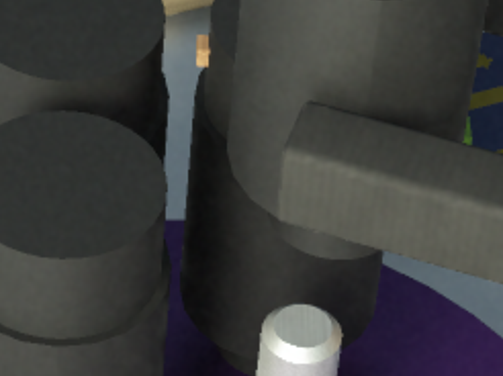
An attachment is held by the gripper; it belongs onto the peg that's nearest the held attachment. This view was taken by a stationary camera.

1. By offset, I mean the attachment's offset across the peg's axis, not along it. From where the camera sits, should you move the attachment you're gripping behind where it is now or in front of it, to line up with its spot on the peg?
In front
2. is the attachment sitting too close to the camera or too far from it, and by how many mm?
too far from the camera, 1.2 mm
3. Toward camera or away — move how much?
1.2 mm toward the camera.
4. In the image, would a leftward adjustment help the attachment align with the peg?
Yes
